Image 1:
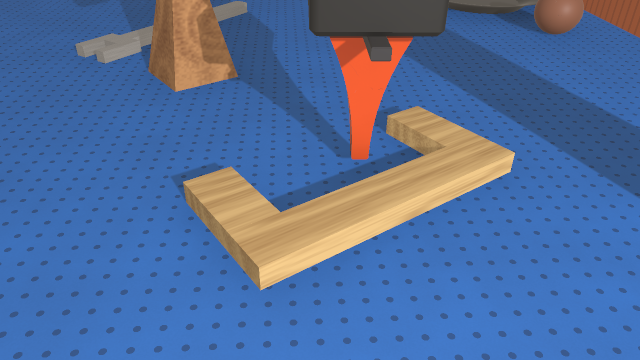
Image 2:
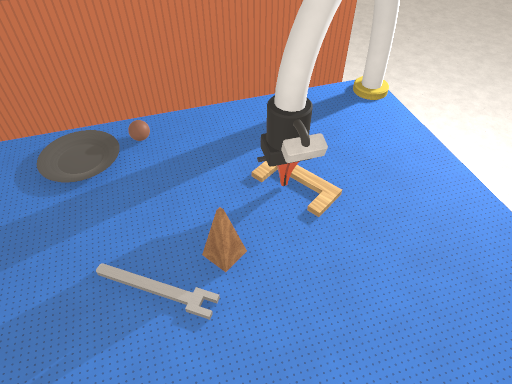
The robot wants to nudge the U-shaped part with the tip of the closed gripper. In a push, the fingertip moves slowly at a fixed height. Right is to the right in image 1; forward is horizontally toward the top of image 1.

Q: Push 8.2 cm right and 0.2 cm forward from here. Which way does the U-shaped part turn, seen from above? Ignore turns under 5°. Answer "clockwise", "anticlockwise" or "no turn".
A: clockwise
